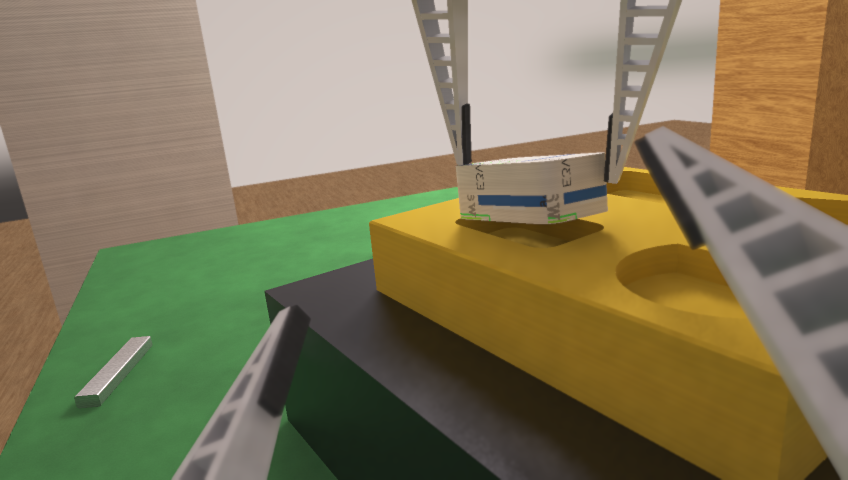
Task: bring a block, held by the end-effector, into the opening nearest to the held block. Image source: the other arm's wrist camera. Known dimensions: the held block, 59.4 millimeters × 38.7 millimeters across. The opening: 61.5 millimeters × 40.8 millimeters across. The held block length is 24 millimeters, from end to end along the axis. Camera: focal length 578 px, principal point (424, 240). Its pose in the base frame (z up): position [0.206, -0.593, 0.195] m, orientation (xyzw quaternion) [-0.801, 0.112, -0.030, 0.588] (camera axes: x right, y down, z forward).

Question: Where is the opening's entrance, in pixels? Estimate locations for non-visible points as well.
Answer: (525, 224)
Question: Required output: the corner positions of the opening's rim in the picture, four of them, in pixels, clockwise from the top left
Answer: (448, 221), (512, 203), (612, 226), (543, 250)
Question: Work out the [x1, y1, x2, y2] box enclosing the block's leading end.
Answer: [454, 206, 615, 224]
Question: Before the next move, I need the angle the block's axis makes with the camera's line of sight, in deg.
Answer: 82
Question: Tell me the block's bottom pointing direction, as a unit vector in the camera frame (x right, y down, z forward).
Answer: [0.10, 0.98, 0.16]
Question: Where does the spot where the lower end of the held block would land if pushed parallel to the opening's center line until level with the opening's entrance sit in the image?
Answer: (530, 225)
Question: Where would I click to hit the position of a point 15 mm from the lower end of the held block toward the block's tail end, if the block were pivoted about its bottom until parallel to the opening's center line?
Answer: (529, 180)
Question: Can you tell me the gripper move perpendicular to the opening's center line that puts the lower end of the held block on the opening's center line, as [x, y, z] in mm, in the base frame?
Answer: [-1.1, 3.0, 0.0]
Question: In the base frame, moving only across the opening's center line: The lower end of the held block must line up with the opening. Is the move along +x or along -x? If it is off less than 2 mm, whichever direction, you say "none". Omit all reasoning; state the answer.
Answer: none
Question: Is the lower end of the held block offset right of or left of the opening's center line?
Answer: right
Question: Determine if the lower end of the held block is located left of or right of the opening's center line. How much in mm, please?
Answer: 2.2 mm right
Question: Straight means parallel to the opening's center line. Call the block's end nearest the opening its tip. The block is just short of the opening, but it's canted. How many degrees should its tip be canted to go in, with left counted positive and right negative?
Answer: +3°
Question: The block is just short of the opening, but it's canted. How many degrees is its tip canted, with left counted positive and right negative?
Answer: -3°
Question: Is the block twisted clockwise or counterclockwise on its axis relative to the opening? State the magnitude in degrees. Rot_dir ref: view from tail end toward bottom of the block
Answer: 2° counterclockwise
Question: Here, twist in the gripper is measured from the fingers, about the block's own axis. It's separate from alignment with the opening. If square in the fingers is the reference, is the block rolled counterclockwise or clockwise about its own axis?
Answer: clockwise
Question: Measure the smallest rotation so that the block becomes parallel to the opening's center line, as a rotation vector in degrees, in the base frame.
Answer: [9, -1, 0]
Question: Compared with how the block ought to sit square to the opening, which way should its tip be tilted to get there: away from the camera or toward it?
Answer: Away from the camera
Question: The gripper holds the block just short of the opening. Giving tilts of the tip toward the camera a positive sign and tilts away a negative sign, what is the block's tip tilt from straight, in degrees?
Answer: +8°
